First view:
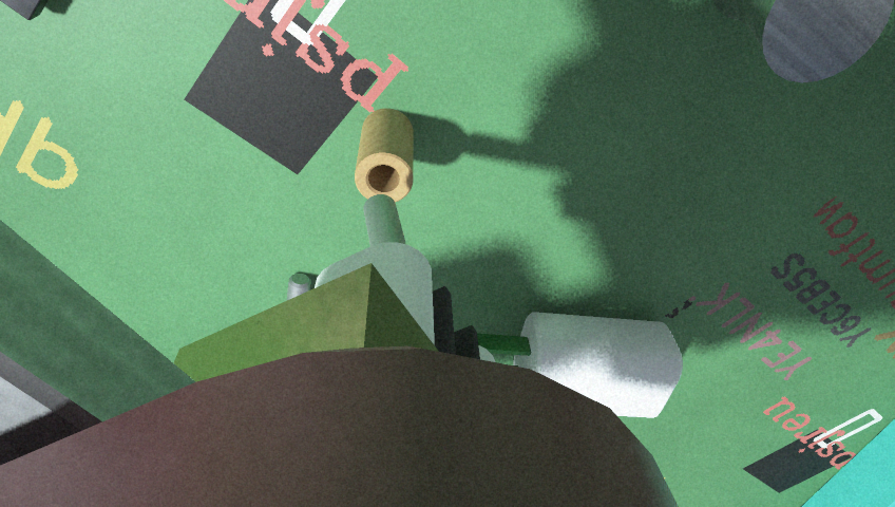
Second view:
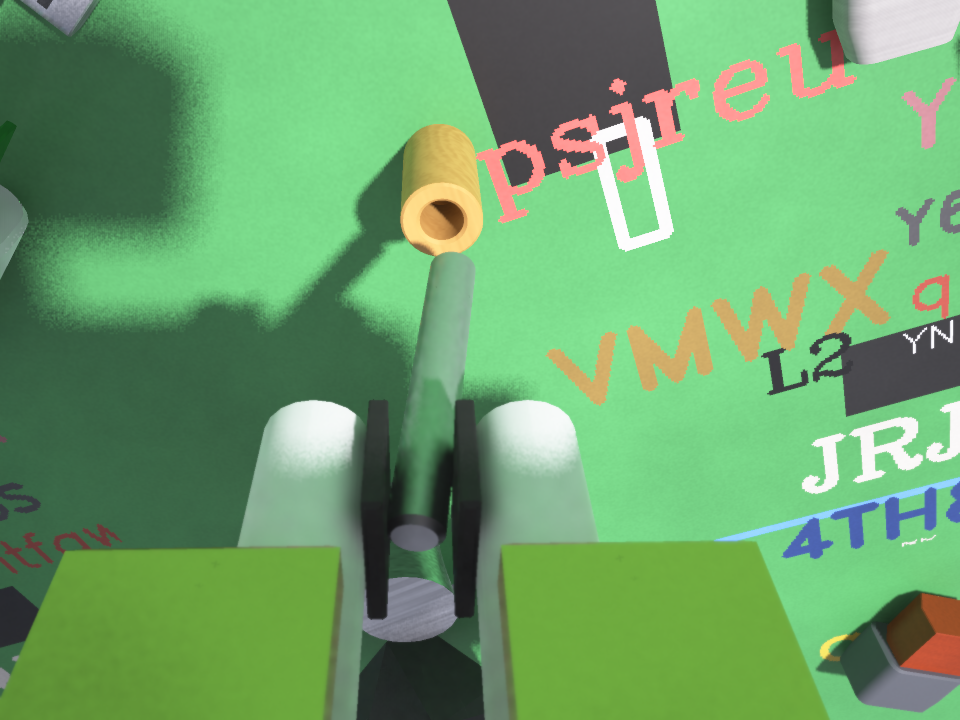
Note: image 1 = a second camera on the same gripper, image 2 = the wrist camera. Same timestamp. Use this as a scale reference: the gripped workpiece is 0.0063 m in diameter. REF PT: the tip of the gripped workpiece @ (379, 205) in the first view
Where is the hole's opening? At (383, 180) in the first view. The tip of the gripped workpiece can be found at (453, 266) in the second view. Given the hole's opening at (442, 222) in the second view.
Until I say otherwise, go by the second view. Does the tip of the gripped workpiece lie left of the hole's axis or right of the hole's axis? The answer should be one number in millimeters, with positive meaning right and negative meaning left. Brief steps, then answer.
Tip at (453, 266), hole at (442, 222)
Gap along the axis ≈ 12.3 mm
Pushed straight in, it lands at (450, 224)
Its miss has a component of 8.9 px right
Scale that way ≈ 6.7 px/mm
Offset = 8.9 / 6.7 = 1.3 mm
So: 1.3
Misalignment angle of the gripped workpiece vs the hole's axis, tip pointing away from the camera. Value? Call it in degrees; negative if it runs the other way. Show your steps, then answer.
Tip at (453, 266)
30 mm back along its center line: (429, 433)
If it were straight, that would be at (461, 409)
The difference has a component of 24.9 px away from the camera
At about 6.8 px/mm, that's 24.9 / 6.8 = 3.7 mm
Its tail end leans asin(3.7 / 30) = 7° that way, so its tip points toward the camera
So: -7
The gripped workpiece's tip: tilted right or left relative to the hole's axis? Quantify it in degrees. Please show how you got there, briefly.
Tip at (453, 266)
30 mm back along its center line: (429, 433)
If it were straight, that would be at (461, 409)
The difference has a component of 33.2 px left
At about 9.1 px/mm, that's 33.2 / 9.1 = 3.6 mm
Its tail end leans asin(3.6 / 30) = 7° that way, so its tip points right
So: 7° right
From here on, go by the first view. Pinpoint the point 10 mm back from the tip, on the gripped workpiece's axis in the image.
(386, 236)
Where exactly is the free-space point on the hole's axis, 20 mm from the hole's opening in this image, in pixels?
(379, 234)
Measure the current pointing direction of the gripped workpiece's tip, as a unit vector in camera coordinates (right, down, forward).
[-0.22, -0.63, 0.75]
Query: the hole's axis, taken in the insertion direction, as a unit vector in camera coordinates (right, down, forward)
[-0.05, -0.61, 0.79]
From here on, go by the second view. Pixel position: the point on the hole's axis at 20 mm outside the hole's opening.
(444, 295)
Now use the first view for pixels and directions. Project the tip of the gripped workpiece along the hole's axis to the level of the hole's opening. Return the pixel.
(381, 174)
